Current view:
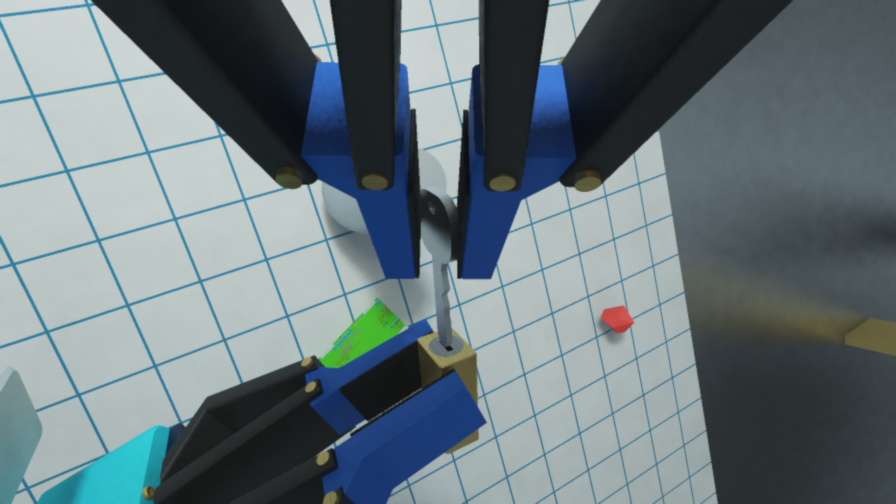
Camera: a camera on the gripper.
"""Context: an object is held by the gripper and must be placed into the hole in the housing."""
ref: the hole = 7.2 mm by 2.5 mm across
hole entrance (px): [446, 345]
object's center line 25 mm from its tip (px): [441, 275]
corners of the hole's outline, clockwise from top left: [438, 341], [444, 339], [454, 349], [448, 351]
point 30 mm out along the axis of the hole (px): [441, 273]
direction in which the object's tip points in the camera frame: [0.05, 0.89, 0.44]
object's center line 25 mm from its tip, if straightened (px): [441, 275]
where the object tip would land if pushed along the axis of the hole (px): [447, 377]
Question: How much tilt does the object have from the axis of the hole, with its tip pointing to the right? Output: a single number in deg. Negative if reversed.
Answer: 0
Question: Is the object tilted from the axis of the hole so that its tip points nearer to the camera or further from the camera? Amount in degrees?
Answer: 0°
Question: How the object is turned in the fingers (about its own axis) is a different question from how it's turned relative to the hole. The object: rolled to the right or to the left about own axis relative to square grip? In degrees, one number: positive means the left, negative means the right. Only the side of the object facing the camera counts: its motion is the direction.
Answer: -28
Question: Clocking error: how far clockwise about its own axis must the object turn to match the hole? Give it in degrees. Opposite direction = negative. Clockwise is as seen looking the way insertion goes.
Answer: 0
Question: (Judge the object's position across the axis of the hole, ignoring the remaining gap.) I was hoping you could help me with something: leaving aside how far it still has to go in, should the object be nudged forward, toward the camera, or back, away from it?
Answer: back
